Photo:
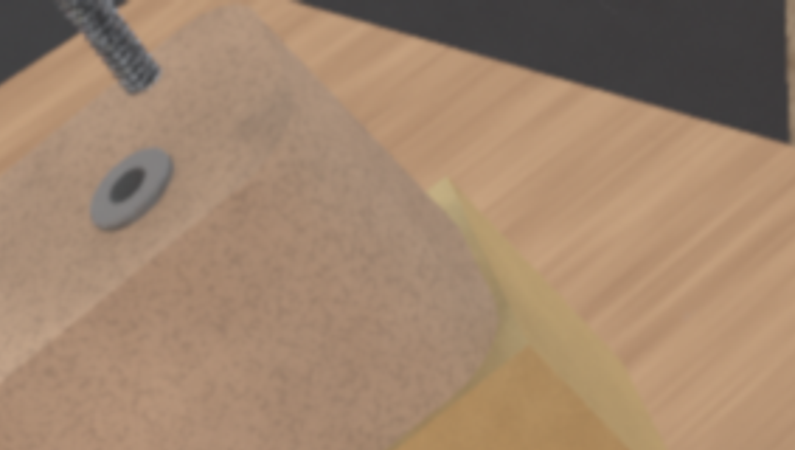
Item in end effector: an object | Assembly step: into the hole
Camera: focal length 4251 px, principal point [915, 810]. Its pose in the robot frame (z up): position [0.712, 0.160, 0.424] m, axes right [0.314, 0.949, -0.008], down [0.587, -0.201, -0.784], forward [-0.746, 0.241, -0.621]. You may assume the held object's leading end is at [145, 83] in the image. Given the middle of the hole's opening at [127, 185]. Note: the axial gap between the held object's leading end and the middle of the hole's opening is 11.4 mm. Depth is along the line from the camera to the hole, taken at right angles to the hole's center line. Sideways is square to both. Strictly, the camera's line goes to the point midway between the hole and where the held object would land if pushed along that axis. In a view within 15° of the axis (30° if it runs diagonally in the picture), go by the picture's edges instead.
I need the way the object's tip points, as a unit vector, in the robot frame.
[0.11, 0.46, -0.88]

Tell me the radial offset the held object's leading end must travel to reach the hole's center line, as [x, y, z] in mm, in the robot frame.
[-2.8, -10.3, -6.9]

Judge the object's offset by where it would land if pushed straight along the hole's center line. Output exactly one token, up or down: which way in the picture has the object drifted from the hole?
up

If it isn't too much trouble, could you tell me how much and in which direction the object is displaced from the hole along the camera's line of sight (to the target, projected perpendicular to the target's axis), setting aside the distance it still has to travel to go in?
5.3 mm toward the camera

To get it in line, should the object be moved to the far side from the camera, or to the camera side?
To the far side from the camera, 5.3 mm.

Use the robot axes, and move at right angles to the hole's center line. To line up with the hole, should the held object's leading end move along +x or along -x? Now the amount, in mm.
2.8 mm -x

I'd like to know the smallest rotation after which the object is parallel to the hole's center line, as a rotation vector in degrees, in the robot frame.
[6, 5, 4]

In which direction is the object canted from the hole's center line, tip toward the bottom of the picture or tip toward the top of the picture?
Down
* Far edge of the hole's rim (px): [119, 177]
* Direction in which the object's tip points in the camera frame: [0.48, 0.67, 0.57]
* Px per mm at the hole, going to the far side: 3.5
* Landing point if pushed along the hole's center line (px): [200, 138]
